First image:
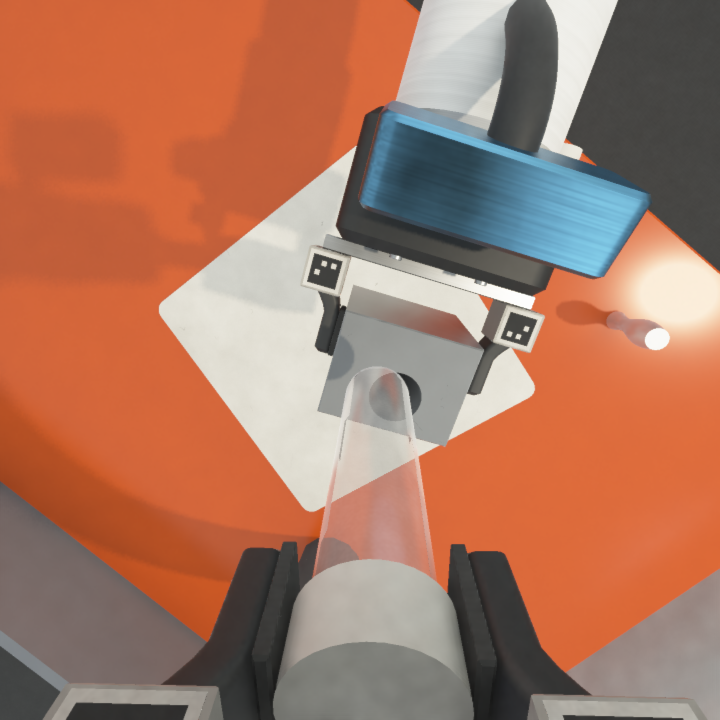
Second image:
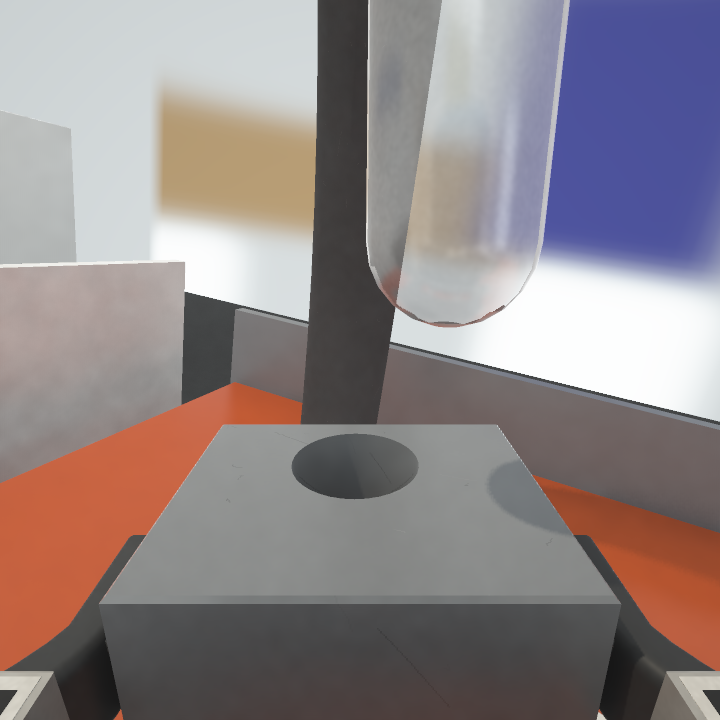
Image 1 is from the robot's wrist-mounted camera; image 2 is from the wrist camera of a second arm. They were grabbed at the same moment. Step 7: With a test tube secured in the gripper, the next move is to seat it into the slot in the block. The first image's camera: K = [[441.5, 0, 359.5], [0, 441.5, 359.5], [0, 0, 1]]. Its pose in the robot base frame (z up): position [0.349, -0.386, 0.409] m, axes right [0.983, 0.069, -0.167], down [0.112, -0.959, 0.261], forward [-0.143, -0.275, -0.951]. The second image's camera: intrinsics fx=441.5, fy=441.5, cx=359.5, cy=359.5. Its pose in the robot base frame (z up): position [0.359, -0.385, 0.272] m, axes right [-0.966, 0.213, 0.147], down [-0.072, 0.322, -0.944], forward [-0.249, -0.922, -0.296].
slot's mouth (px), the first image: (395, 397)
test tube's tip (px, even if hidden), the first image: (377, 385)
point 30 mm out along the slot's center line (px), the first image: (398, 429)
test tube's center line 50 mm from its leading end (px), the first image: (376, 464)
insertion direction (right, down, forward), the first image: [0.03, -0.31, 0.95]
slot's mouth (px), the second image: (355, 461)
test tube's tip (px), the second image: (446, 324)
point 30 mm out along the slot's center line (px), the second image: (354, 294)
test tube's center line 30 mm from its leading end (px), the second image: (461, 64)
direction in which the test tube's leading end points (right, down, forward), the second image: [-0.01, 0.96, 0.26]
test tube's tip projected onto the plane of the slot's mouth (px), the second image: (435, 507)
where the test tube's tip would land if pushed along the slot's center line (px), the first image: (376, 361)
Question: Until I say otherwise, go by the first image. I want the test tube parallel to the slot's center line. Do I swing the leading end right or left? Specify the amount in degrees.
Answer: left, 1°
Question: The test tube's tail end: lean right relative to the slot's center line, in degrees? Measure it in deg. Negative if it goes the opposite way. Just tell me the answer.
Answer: -1
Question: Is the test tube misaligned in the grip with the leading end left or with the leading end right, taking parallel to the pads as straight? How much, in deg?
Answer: right, 1°
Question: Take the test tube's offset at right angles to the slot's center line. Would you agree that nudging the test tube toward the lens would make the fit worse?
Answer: Yes
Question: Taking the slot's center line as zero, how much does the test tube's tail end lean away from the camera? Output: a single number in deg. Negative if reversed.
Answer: +1
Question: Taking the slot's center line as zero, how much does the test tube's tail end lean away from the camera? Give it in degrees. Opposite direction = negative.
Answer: +1
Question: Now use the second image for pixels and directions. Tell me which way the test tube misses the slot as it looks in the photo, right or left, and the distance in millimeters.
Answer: Right, 13.3 millimeters
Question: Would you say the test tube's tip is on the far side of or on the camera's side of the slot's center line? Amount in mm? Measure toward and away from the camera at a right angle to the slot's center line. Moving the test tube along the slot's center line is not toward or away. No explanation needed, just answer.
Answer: camera's side, 12.4 mm
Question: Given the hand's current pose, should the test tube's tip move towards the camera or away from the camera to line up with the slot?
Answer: away
